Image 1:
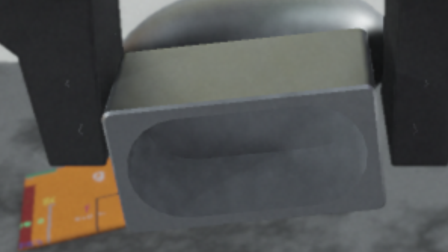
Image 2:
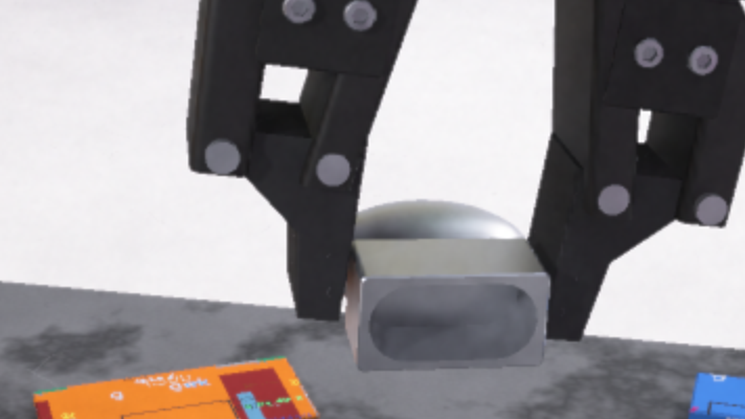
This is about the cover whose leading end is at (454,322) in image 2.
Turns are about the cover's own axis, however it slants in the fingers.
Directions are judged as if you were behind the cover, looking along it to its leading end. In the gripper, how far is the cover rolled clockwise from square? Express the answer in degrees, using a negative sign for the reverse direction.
7
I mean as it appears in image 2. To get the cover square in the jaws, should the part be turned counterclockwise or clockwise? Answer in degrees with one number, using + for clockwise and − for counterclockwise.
7
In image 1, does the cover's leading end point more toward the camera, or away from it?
toward
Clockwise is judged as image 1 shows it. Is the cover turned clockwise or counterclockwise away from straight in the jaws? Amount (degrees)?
counterclockwise, 7°
